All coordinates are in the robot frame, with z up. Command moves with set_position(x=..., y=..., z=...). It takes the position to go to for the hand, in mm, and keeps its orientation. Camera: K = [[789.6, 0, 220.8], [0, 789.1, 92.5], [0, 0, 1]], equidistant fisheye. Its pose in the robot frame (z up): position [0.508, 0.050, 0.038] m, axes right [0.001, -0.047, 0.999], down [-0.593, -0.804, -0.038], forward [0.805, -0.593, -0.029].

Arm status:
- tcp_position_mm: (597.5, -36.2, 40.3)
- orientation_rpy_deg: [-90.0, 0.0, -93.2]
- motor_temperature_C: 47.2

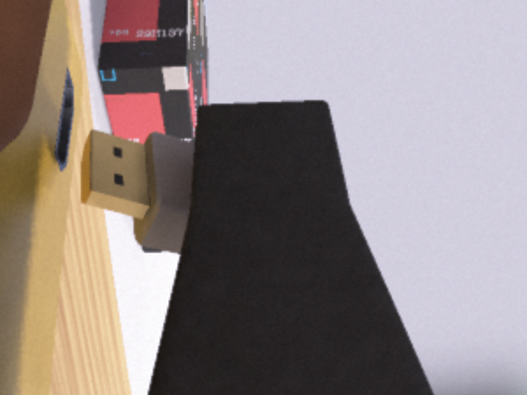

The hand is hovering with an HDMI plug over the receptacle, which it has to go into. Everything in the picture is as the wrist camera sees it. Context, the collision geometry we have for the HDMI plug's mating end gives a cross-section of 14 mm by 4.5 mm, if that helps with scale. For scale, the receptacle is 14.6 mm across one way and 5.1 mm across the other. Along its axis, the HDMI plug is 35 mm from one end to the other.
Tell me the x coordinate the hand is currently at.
597.5
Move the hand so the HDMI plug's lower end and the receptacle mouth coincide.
set_position(x=604.0, y=-32.7, z=37.0)
